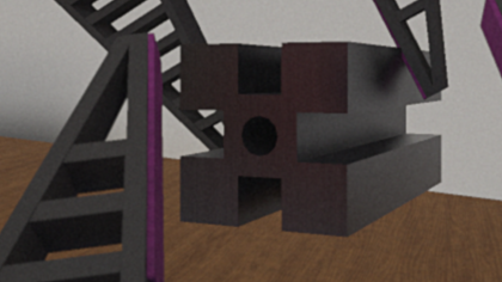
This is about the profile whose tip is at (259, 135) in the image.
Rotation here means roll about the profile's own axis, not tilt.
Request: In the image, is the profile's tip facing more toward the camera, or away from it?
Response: Toward

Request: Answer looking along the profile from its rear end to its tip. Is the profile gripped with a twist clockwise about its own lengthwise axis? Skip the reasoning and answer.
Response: No
